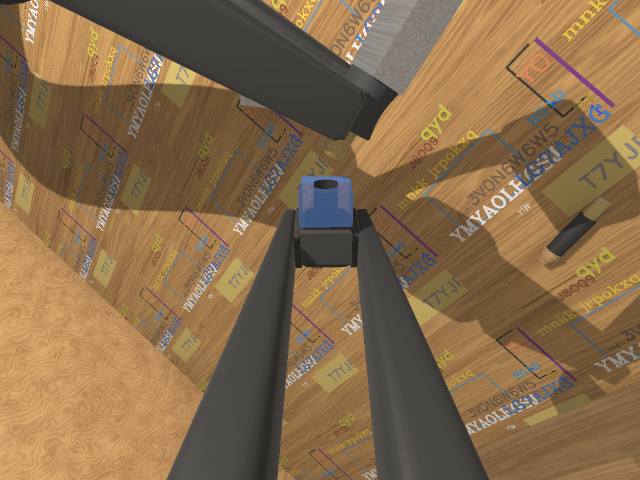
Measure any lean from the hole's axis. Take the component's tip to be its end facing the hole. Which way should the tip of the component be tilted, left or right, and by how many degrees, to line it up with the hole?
Right, 31.1 degrees

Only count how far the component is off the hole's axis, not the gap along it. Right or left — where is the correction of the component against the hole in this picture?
Left

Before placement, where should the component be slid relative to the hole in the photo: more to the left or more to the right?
It should be slid more to the left.

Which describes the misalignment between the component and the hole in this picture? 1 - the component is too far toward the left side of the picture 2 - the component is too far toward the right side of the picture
2
